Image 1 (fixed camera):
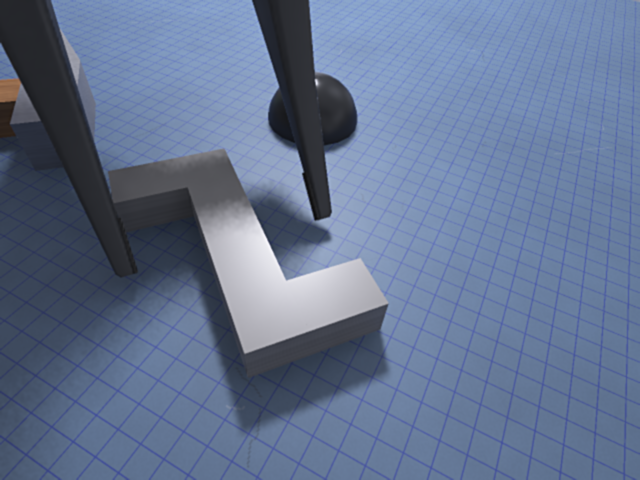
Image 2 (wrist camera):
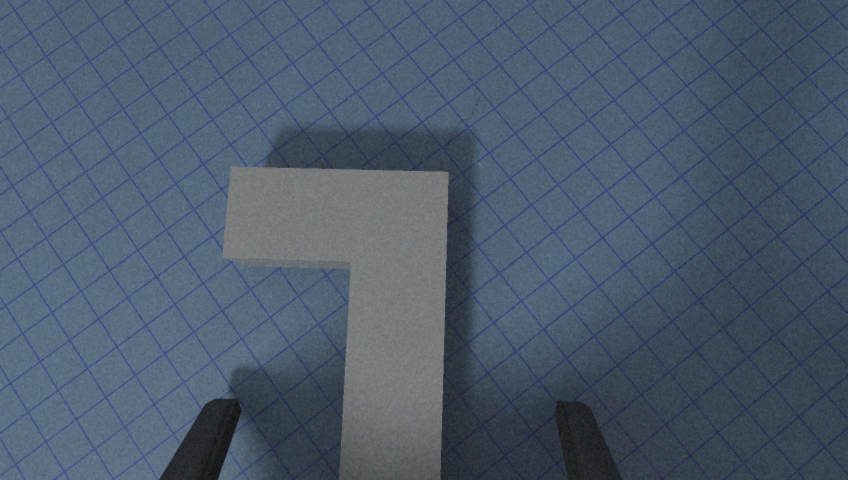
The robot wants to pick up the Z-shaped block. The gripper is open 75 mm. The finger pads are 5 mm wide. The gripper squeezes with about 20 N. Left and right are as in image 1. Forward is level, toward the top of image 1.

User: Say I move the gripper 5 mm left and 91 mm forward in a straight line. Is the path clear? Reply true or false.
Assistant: false
